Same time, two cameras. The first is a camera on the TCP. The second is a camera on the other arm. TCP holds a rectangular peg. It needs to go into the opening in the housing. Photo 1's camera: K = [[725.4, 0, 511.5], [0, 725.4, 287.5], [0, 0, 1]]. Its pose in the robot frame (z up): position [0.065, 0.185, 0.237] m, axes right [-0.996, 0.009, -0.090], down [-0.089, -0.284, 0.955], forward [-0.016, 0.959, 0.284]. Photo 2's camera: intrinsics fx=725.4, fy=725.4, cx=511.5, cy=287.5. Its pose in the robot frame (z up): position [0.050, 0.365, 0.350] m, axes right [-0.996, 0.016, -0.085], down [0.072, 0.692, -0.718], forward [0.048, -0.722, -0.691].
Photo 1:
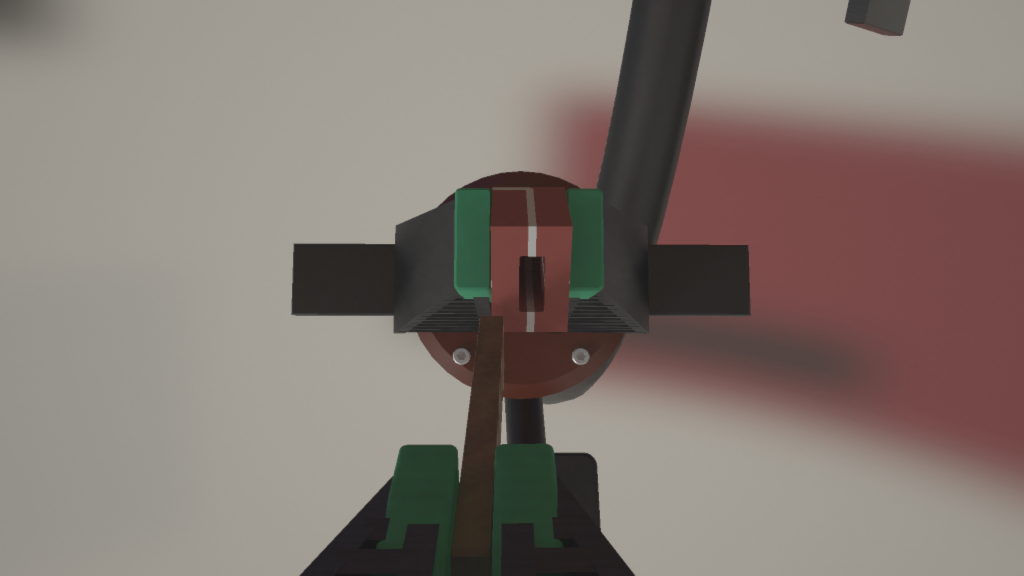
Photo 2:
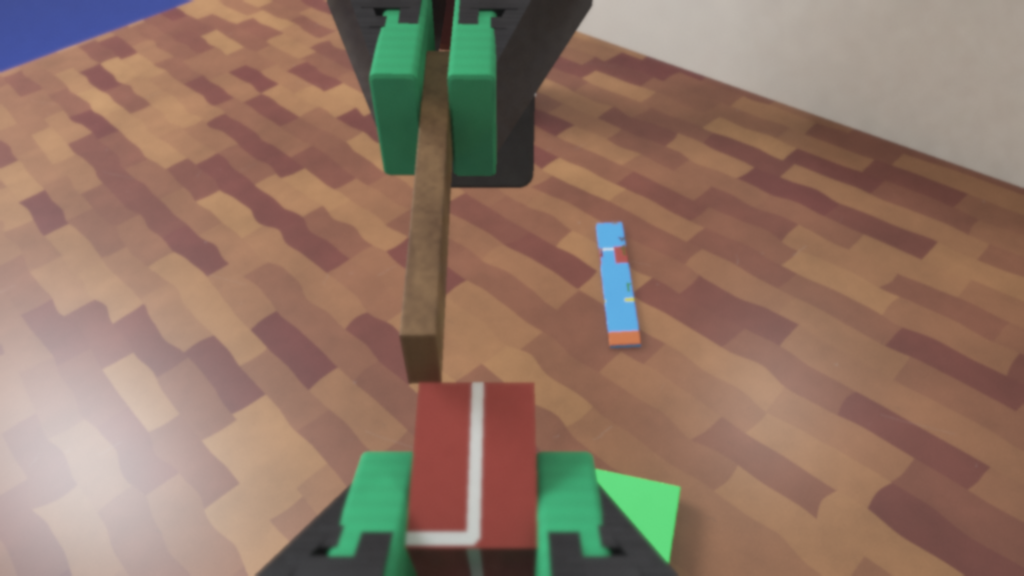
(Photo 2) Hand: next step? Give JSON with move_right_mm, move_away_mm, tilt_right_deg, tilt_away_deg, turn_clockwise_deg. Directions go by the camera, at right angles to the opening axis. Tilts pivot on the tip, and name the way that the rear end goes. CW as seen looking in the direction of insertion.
{"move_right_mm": 7.9, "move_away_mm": 9.7, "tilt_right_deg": 1, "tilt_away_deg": -4, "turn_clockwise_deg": 1}

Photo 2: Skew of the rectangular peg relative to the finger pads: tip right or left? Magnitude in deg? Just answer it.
1 degree right

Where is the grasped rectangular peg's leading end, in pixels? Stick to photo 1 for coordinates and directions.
(492, 342)

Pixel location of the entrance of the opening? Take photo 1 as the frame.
(531, 284)

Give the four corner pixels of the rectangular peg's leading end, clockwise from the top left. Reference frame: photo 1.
(479, 315), (503, 315), (504, 368), (481, 368)

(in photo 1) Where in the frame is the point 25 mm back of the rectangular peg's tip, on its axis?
(485, 422)

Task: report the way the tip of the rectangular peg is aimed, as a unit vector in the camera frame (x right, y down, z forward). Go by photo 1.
[0.01, -0.40, 0.92]

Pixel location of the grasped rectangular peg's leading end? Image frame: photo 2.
(421, 360)

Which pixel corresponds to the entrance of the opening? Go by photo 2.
(481, 417)

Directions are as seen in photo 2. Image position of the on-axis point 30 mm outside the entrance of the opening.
(486, 238)

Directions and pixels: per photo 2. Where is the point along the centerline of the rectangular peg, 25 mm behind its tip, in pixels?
(431, 213)

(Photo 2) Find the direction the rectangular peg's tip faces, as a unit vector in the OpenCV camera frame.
[0.02, 0.78, -0.63]

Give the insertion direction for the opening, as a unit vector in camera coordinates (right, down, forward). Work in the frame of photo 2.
[0.00, 0.82, -0.57]

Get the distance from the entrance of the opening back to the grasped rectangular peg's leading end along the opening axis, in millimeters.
3

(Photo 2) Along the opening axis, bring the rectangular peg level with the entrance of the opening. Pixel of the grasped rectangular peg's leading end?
(419, 380)

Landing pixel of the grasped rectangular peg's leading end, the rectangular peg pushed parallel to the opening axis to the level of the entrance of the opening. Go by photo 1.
(492, 334)

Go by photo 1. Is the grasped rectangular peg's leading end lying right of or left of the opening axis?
Left
